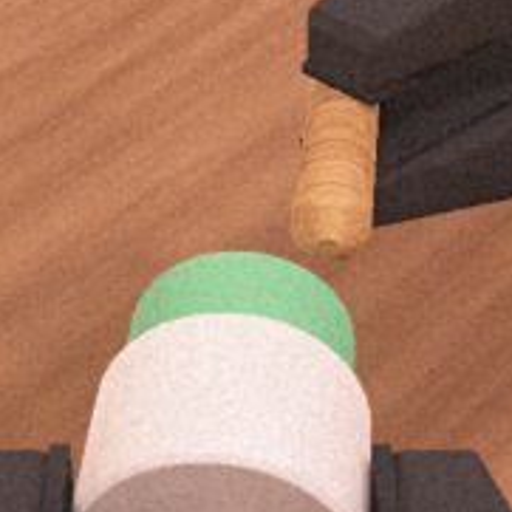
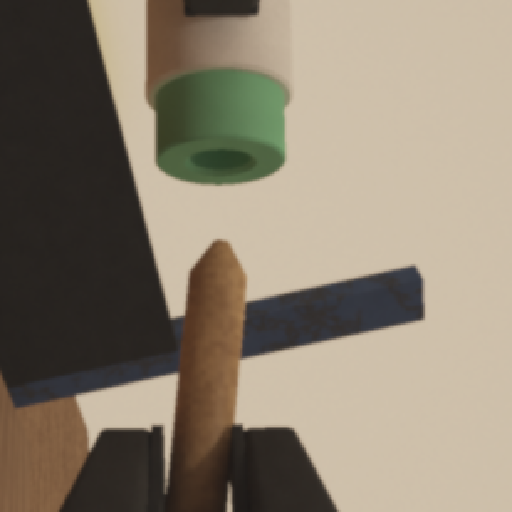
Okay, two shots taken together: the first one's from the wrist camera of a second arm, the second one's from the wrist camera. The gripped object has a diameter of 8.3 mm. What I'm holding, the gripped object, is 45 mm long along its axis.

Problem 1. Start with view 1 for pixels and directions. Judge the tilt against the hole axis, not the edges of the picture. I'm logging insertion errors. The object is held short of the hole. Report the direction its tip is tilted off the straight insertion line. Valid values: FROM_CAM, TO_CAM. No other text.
TO_CAM
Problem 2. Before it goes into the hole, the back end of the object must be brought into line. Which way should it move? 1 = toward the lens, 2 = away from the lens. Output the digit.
1
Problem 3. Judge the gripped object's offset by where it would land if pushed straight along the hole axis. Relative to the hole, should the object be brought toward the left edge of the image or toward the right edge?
It should be brought toward the left edge.
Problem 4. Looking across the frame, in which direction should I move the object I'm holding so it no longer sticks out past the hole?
To the left.
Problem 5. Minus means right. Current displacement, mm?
-7.2 mm
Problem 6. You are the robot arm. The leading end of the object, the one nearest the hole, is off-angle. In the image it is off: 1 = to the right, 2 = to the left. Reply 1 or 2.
2
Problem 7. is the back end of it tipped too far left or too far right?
right
